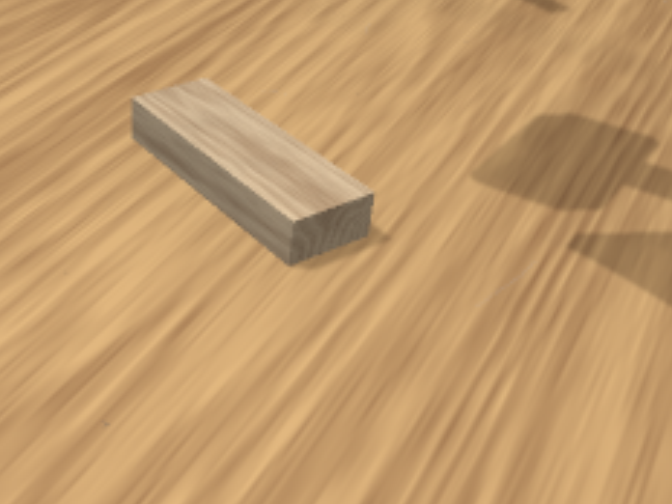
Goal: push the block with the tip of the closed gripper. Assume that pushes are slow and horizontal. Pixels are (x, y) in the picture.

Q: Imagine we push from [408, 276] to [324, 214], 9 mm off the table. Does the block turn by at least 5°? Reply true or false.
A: false
